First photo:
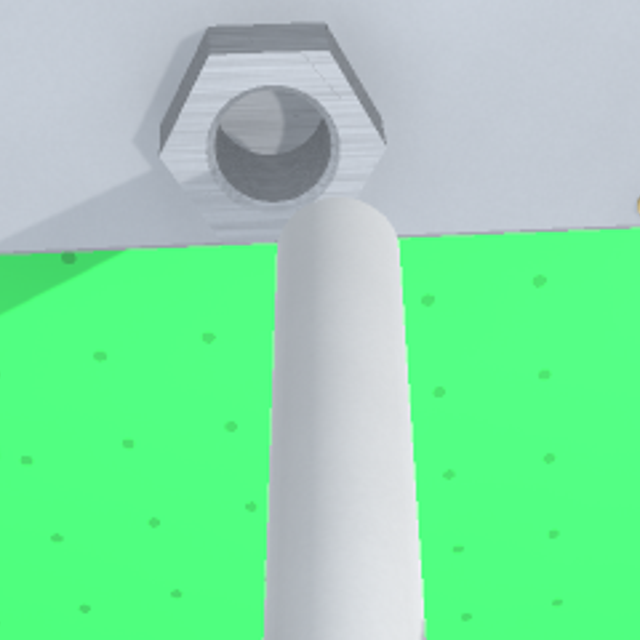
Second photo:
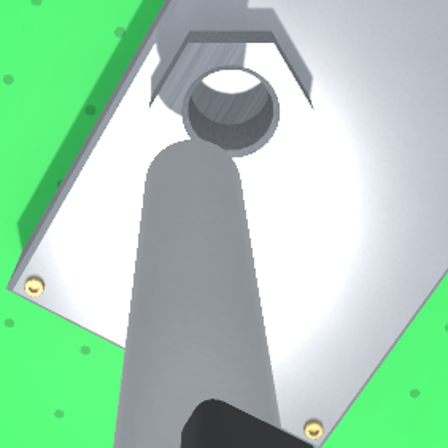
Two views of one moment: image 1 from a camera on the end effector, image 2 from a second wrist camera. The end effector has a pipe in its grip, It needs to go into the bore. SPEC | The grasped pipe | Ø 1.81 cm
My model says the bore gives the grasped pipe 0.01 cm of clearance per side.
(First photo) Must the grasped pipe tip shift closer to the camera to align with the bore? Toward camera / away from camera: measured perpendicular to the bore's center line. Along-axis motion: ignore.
Yes
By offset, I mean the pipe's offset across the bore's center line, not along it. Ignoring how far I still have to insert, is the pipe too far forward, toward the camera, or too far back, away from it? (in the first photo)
It's too far back.
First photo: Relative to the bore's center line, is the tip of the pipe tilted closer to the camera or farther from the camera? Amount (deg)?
Farther, 1°
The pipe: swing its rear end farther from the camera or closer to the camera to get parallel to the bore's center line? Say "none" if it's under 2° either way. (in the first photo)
none
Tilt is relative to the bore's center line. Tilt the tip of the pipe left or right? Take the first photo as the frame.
Left
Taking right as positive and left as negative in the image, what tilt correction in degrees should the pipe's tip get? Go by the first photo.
-3°
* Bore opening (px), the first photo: (273, 151)
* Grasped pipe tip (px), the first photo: (338, 254)
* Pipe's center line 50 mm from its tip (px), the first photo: (341, 467)
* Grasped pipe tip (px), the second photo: (193, 185)
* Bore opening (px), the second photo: (230, 112)
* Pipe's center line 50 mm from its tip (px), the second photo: (196, 328)
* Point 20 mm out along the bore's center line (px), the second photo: (232, 148)
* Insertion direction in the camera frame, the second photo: [0.04, -0.25, 0.97]
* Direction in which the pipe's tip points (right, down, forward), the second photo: [0.00, -0.21, 0.98]
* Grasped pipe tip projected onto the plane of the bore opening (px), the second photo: (196, 136)
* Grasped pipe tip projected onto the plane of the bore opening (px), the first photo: (327, 172)
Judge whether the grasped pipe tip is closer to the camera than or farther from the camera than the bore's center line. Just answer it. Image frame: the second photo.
Farther
